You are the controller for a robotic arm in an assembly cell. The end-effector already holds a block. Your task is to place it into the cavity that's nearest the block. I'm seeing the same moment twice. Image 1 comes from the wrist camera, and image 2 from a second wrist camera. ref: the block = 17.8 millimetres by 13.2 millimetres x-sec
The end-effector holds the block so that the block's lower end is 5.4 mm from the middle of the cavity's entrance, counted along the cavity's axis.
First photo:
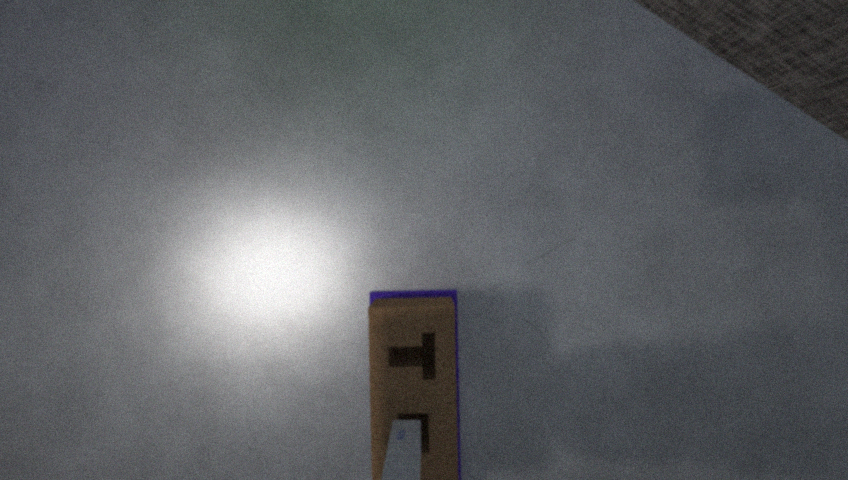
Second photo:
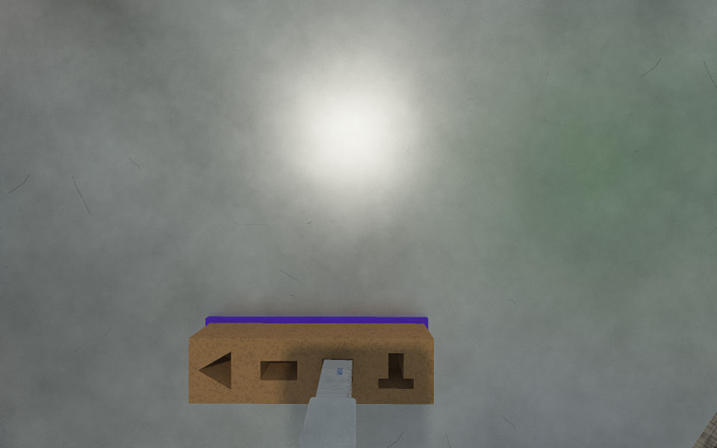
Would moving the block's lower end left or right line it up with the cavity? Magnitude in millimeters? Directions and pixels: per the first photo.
3.1 mm right
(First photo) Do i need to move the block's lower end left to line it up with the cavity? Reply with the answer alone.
No
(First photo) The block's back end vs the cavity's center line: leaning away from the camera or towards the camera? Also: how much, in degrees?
0.2° away
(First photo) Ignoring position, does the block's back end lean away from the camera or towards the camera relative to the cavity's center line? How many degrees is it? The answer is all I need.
0.2° away
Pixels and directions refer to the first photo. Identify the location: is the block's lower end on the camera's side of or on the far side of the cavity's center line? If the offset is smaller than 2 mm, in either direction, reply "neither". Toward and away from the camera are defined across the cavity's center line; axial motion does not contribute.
neither
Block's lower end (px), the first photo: (406, 438)
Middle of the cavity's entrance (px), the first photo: (413, 434)
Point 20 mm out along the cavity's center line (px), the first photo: (412, 455)
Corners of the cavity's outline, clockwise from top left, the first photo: (398, 414), (428, 413), (429, 453), (398, 454)
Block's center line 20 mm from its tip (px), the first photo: (404, 461)
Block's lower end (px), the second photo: (337, 370)
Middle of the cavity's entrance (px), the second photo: (337, 370)
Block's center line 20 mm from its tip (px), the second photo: (336, 387)
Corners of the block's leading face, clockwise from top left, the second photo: (324, 359), (352, 360), (351, 381), (323, 380)
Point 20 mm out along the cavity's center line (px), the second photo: (335, 387)
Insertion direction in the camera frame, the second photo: [0.00, 0.00, 1.00]
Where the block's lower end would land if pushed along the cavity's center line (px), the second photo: (338, 366)
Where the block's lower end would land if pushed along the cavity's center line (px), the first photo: (407, 432)
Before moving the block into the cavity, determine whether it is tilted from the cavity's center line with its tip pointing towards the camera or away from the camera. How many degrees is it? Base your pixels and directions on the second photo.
0.2° away
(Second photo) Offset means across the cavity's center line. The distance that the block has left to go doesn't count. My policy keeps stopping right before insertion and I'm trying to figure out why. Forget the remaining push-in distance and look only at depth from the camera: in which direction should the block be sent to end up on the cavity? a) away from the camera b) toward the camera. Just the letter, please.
a
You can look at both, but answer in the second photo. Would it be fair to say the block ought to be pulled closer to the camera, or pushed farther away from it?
pushed
